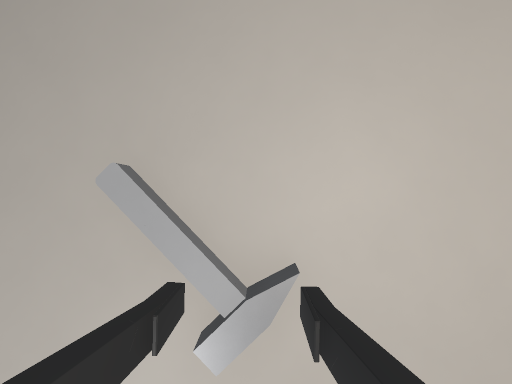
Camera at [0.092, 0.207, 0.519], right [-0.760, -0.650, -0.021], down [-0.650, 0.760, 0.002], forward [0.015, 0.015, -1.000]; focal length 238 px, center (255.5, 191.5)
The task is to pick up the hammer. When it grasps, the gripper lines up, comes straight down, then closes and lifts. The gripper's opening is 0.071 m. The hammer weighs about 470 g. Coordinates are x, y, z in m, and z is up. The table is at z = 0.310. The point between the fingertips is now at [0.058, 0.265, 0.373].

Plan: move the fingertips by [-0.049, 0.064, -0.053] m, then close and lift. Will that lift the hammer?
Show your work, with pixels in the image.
Open fingertips: [199, 364] and [284, 368]
Their height above the table: 0.010 m
Way in: clear.
The fingers overlap it by 0.016 m from their tips.
They only catch its edge, so the first finger pushes it aside.
Answer: No

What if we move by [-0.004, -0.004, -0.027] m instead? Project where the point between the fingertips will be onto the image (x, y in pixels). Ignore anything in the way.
[252, 282]

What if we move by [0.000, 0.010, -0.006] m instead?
[232, 307]

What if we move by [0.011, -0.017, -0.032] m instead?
[248, 253]

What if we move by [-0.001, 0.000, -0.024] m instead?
[246, 285]

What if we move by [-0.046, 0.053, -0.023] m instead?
[246, 383]

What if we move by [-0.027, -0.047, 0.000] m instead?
[325, 271]

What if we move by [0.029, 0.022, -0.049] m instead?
[202, 269]
